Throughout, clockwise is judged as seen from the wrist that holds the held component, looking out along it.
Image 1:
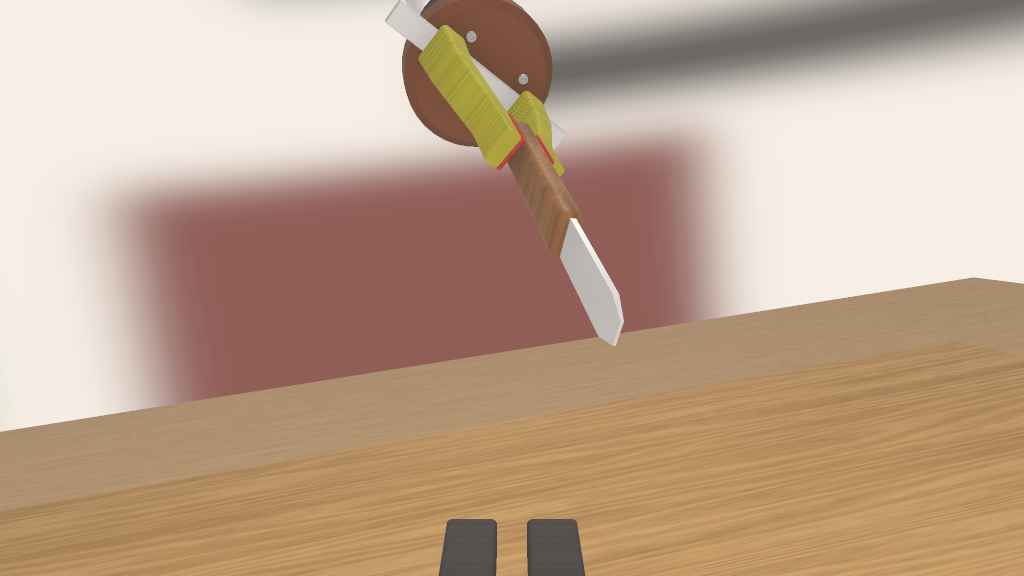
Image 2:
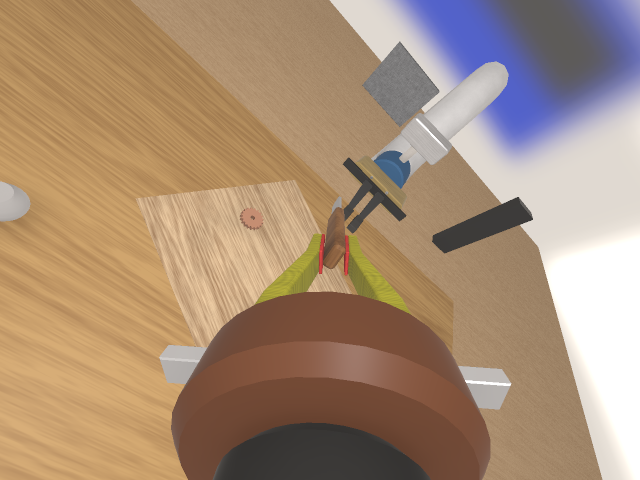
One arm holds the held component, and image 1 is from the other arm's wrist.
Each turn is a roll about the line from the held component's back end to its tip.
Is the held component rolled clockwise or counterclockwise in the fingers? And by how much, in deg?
29.5° clockwise
